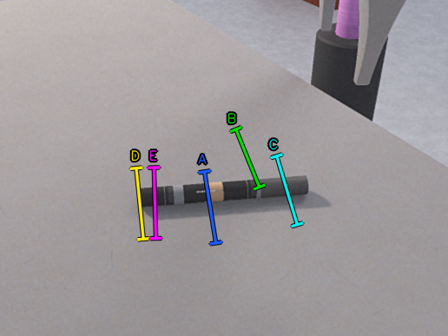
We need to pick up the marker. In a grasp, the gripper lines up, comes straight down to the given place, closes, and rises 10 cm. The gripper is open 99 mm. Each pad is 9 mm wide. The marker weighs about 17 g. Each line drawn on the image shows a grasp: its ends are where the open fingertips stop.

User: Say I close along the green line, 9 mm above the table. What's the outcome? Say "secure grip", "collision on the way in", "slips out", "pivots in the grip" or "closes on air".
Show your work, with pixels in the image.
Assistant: Open fingertips: (235, 129) and (259, 187)
Way in: a finger hits the marker at (259, 181).
Answer: collision on the way in
